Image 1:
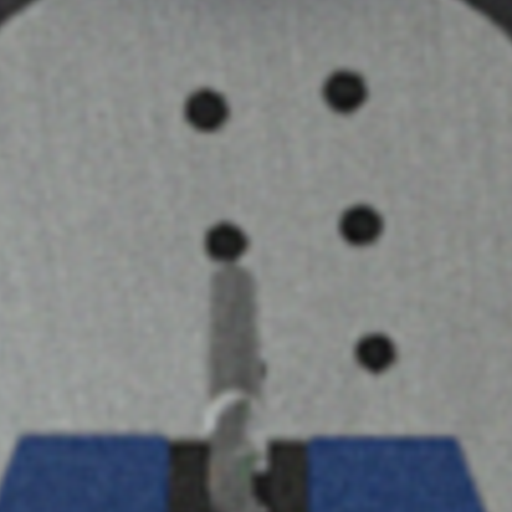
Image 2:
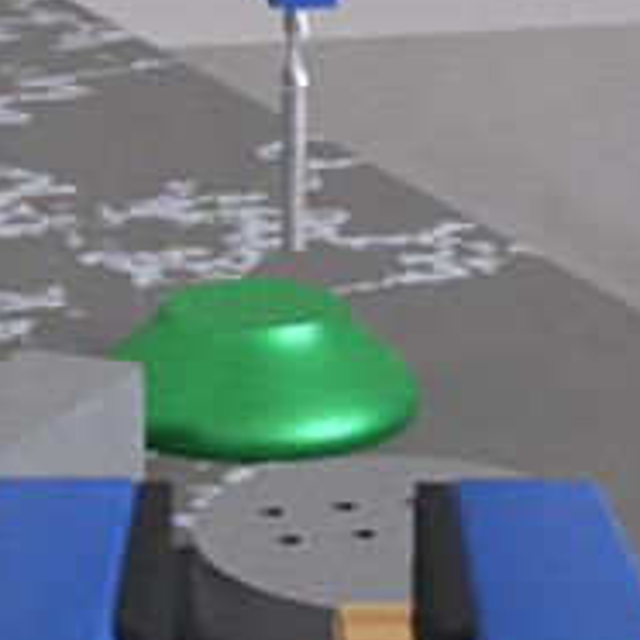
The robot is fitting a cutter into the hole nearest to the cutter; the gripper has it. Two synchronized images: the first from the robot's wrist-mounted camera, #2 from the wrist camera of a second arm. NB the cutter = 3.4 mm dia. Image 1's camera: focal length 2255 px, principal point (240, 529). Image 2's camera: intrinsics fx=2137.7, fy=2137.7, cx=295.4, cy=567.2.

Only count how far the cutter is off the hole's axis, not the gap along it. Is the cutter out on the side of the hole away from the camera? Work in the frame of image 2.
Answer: Yes
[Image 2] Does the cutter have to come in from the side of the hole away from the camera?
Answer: Yes
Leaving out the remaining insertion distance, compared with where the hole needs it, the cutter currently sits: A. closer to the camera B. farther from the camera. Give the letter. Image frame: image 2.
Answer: B
